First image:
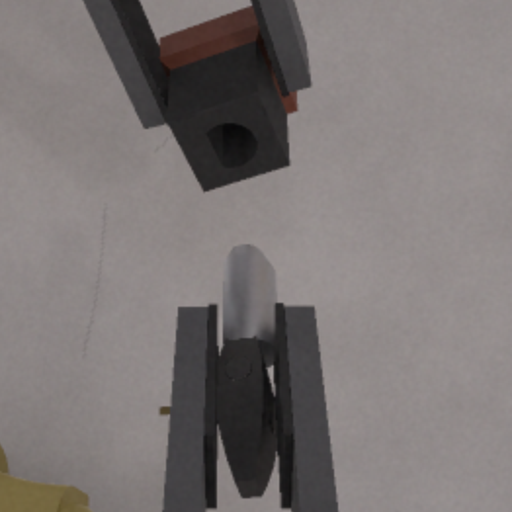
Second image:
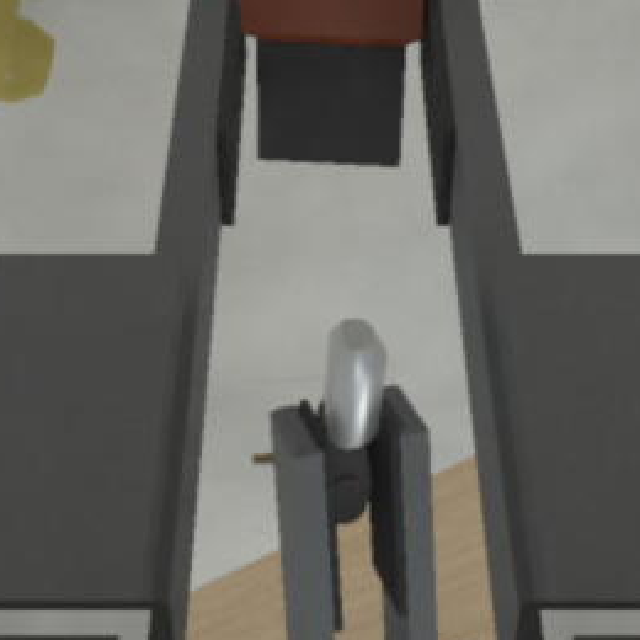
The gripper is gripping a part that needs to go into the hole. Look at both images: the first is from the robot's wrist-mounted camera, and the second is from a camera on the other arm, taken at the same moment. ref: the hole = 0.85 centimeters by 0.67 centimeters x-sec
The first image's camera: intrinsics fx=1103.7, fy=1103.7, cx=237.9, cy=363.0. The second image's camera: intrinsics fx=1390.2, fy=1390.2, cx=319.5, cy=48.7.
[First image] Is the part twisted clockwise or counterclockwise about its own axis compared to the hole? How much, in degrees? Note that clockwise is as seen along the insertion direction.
clockwise, 10°
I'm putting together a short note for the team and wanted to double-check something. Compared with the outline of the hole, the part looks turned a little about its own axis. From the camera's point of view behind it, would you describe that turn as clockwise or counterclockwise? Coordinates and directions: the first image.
Clockwise
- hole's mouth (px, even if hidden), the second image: (334, 127)
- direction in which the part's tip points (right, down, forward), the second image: [0.05, -0.78, -0.62]
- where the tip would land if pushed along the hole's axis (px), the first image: (243, 133)
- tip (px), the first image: (245, 255)
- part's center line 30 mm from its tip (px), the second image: (338, 486)
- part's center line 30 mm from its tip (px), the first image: (247, 451)
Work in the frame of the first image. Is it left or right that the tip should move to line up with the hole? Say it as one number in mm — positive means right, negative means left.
-2.2
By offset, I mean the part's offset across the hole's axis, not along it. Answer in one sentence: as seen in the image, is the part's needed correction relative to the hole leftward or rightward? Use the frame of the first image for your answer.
Its needed correction is leftward.
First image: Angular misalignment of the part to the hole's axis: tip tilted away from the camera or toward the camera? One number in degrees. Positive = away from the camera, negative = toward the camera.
-9
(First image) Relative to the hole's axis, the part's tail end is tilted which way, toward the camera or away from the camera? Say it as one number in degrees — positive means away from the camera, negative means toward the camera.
9
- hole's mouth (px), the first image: (229, 145)
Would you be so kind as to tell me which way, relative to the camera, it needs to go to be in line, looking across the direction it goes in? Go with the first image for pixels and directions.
Away from the camera
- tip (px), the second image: (354, 334)
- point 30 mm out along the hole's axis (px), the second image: (330, 342)
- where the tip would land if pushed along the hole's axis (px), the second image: (359, 136)
